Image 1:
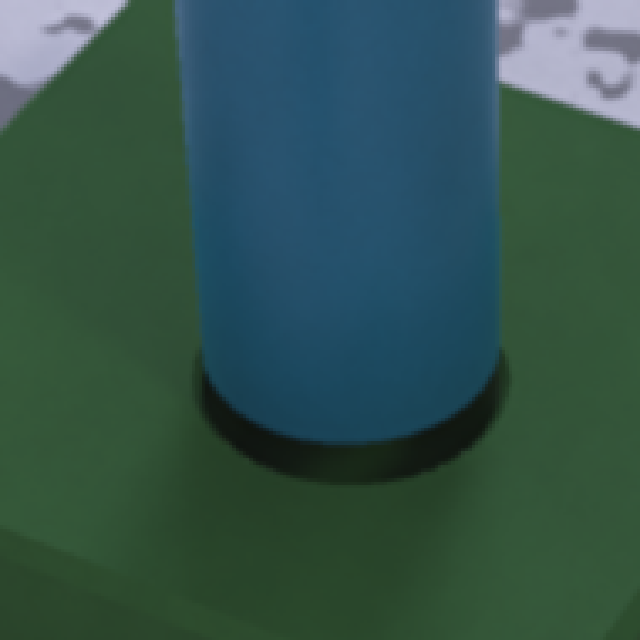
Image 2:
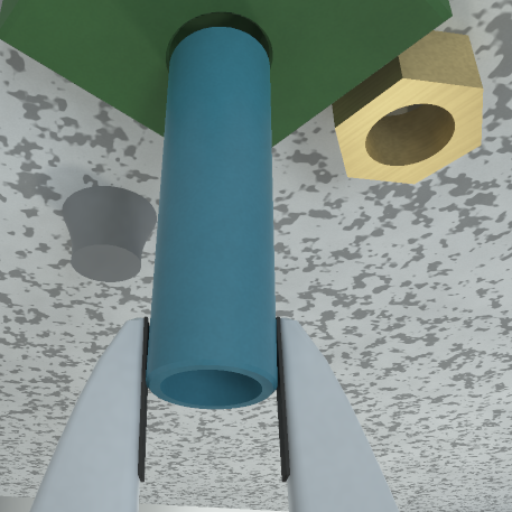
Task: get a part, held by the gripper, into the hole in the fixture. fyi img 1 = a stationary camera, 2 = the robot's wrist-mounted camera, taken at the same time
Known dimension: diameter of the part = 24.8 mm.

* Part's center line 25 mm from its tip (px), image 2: (217, 148)
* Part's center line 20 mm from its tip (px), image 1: (342, 150)
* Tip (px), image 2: (219, 71)
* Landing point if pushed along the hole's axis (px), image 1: (351, 377)
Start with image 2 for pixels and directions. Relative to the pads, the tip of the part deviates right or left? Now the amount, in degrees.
2° right
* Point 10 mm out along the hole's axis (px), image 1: (351, 284)
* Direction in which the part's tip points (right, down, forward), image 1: [0.03, 0.66, 0.75]
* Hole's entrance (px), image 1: (351, 377)
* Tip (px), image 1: (351, 342)
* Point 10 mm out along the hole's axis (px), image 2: (219, 89)
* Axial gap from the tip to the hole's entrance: 3.8 mm
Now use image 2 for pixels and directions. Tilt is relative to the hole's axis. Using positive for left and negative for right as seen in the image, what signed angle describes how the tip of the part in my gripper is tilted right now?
-2°
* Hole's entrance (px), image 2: (219, 60)
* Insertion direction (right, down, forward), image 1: [-0.01, 0.66, 0.75]
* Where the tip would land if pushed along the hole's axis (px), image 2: (219, 60)
